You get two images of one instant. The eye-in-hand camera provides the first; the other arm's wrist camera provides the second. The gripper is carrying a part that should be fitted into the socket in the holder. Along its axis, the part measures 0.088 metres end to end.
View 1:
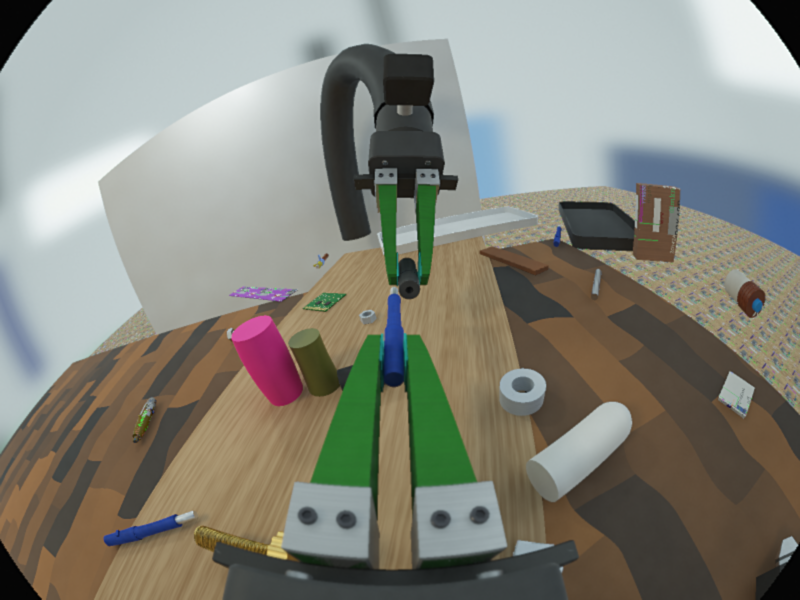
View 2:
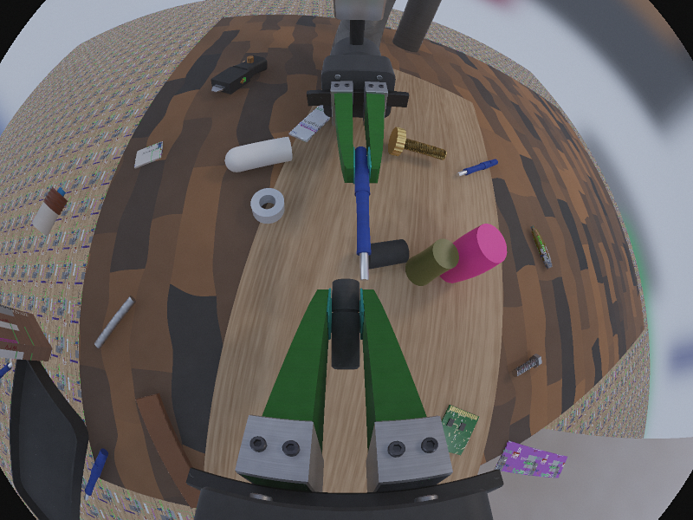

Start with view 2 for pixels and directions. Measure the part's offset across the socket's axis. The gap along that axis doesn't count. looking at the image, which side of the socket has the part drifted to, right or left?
right
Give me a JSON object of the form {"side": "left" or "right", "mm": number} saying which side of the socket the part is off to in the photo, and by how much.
{"side": "right", "mm": 9.8}
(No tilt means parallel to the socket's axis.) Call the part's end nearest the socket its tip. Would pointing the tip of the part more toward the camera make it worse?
No
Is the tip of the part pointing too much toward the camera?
No
